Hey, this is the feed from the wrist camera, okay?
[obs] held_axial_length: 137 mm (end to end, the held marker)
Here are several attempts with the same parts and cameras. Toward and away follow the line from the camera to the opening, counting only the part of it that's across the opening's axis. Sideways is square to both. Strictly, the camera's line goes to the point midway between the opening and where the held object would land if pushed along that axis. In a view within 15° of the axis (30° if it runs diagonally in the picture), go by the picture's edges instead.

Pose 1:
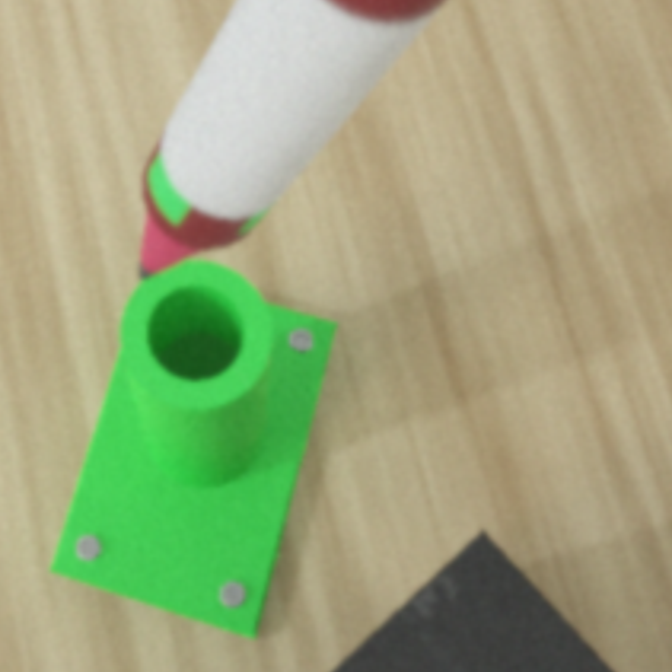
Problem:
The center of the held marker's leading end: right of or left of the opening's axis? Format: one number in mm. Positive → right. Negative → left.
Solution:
-5.7

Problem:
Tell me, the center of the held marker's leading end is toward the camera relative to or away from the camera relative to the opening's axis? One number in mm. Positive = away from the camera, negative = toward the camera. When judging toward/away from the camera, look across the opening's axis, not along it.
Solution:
1.2
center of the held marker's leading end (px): [143, 275]
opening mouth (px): [195, 332]

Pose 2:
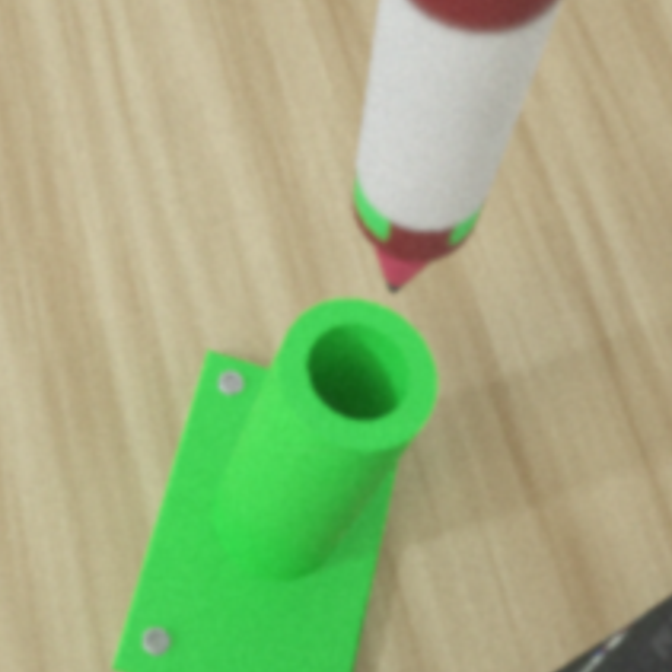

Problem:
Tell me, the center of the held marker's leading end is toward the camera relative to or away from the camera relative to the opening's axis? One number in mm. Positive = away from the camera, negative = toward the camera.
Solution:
5.0
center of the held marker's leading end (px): [393, 288]
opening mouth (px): [358, 371]

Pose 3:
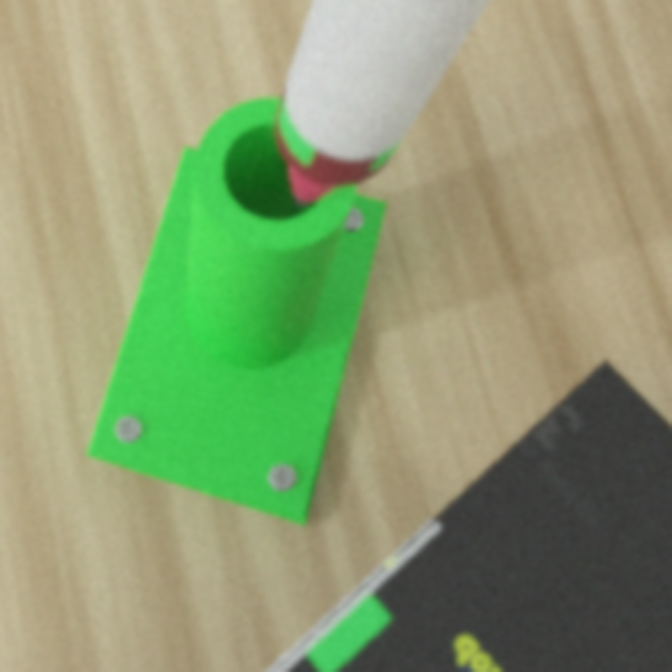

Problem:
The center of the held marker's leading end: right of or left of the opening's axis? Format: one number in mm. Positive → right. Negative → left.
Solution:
4.1

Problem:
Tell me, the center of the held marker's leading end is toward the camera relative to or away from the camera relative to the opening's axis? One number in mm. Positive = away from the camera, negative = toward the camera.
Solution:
-3.4
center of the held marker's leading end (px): [301, 201]
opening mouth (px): [275, 171]

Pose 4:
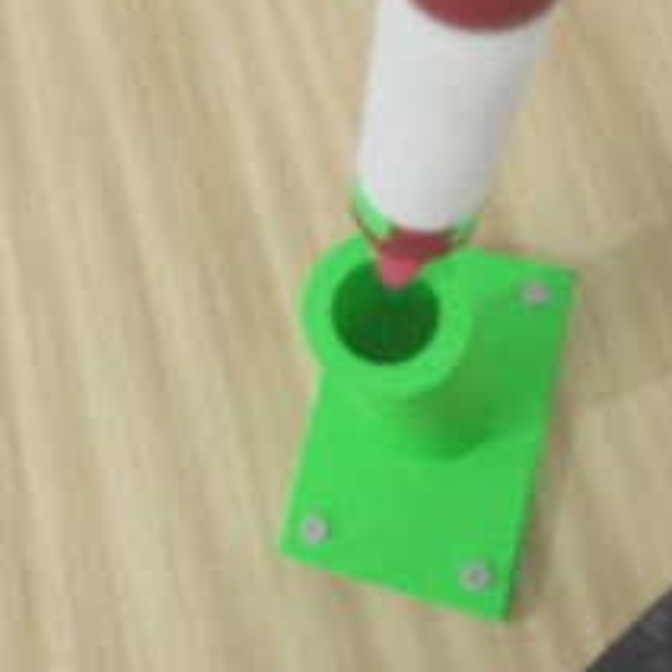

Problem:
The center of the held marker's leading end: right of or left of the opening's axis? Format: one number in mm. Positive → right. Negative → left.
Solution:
1.2

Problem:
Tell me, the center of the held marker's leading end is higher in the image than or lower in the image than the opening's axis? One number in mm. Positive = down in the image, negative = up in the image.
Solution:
-2.7
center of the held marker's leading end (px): [393, 288]
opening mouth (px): [384, 311]

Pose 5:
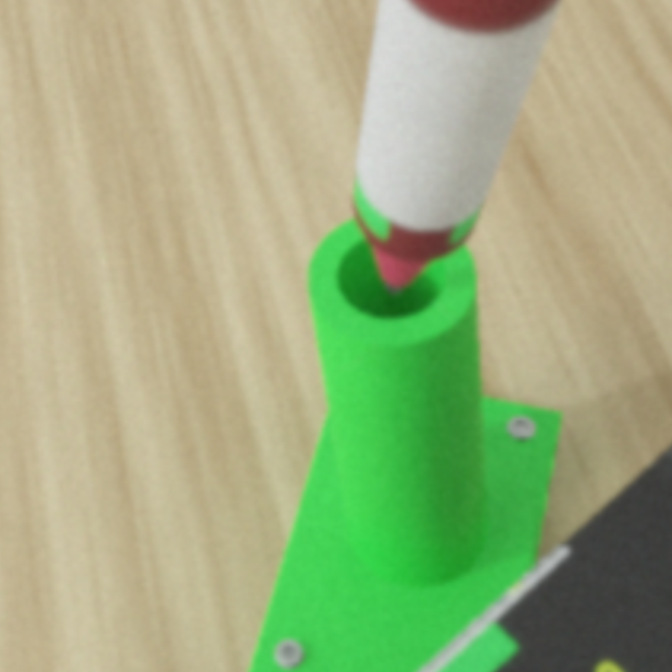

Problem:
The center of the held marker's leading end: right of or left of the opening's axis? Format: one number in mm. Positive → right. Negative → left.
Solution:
0.1

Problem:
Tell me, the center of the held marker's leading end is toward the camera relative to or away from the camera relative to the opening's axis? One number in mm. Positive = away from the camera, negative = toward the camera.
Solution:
-2.4
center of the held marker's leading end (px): [393, 288]
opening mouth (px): [390, 275]

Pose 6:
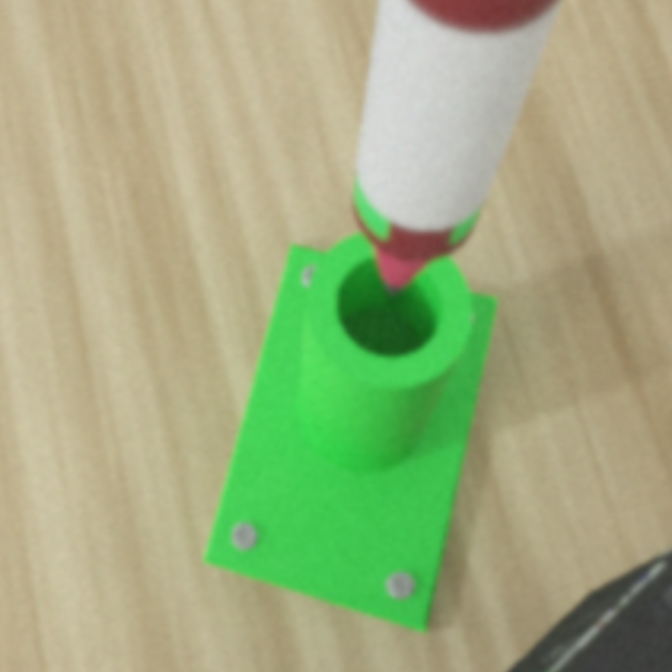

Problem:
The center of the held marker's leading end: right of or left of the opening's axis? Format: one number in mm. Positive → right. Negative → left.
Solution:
0.0

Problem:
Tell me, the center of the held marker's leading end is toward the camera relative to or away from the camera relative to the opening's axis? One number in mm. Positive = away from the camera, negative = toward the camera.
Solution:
0.0
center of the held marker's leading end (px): [393, 288]
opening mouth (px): [388, 305]

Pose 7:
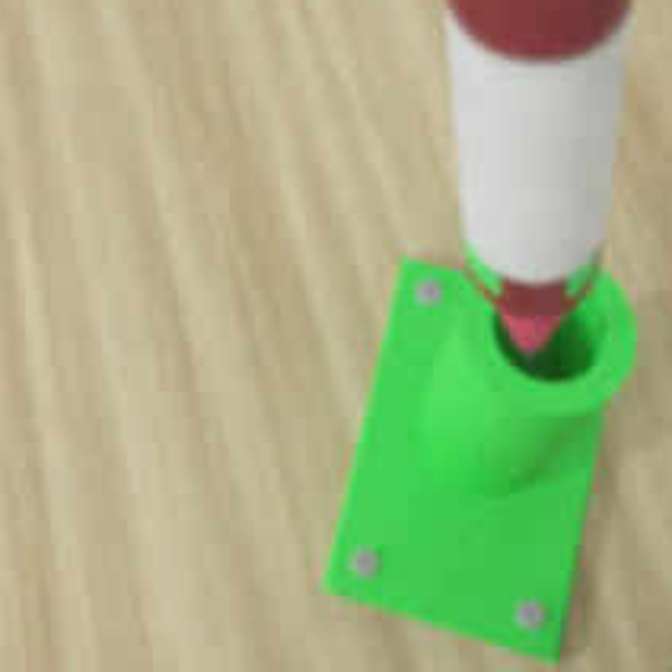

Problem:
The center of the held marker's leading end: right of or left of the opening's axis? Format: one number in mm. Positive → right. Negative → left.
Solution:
-3.2

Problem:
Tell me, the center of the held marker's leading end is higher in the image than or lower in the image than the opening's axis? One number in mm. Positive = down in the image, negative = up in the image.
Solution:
3.8
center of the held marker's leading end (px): [529, 352]
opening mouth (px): [548, 328]

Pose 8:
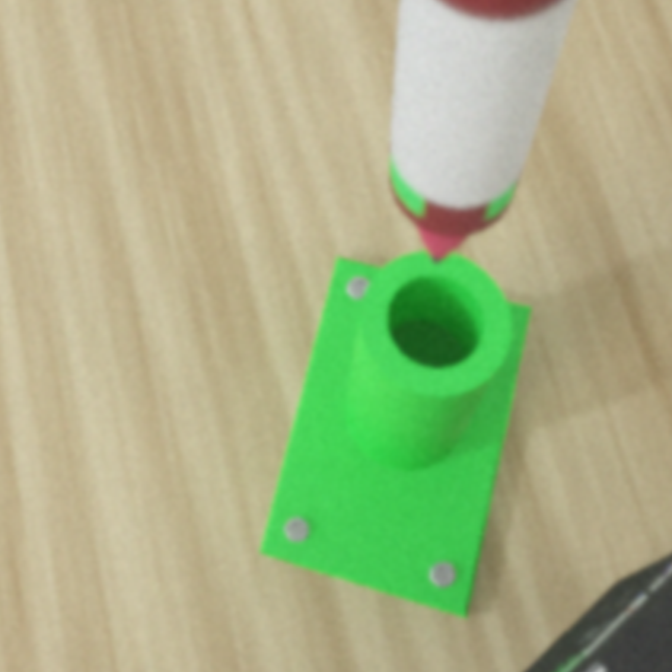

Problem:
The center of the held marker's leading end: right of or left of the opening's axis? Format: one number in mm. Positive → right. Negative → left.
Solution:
-2.2
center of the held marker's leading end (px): [436, 259]
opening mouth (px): [435, 321]
